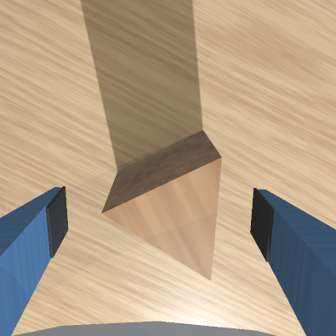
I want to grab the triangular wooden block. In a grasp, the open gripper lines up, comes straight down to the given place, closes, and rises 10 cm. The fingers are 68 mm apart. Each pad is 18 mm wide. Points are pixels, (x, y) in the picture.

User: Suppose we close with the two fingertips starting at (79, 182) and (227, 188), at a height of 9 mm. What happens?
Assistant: It's held firmly, and lifts cleanly.
